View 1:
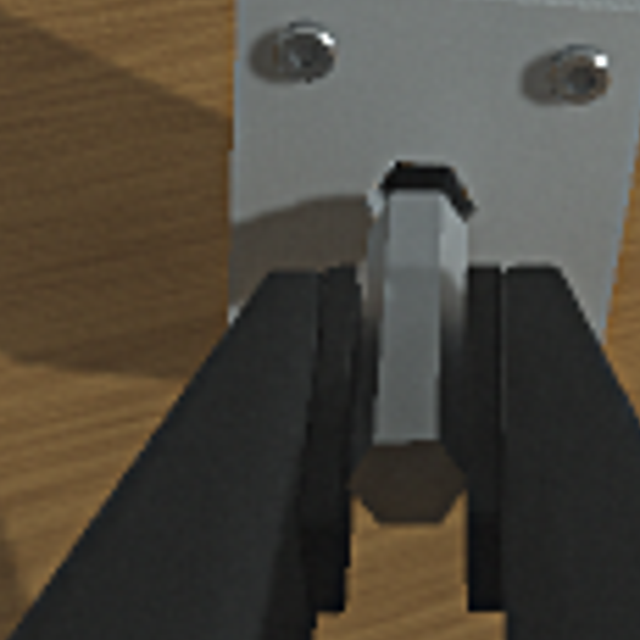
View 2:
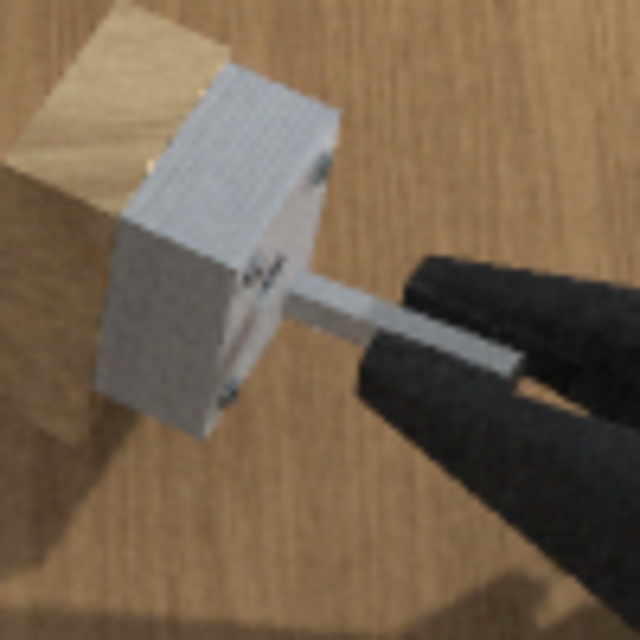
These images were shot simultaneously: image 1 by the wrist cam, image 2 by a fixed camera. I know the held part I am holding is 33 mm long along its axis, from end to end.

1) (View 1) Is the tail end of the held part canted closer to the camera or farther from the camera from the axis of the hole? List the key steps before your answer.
If it were straight, the held part would be seen about 35° from end-on
It's seen about 29° from end-on
Its tail end leans 35 - 29 = 6° closer to the camera, so its leading end points farther from the camera
=> Closer

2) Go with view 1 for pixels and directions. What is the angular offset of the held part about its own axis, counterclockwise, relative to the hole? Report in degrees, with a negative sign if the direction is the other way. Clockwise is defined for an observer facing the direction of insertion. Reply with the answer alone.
7

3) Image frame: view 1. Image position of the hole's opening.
(419, 205)

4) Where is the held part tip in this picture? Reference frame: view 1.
(418, 230)

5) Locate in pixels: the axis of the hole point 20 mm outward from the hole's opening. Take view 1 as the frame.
(411, 363)

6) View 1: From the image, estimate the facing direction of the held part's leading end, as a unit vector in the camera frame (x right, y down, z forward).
[0.01, -0.43, 0.90]

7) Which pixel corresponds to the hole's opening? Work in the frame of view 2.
(269, 282)

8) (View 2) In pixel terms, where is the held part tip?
(293, 292)

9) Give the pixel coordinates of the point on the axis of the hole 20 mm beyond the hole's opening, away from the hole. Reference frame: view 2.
(401, 344)

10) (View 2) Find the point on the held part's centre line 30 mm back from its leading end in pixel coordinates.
(496, 371)

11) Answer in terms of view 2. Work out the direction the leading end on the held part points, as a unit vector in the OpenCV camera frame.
[-0.86, -0.35, 0.37]

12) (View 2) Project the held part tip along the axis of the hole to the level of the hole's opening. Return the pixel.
(269, 281)

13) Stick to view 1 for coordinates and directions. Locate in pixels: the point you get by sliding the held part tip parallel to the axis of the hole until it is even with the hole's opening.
(419, 204)

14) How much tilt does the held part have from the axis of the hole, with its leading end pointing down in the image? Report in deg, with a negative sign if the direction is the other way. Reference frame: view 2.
4
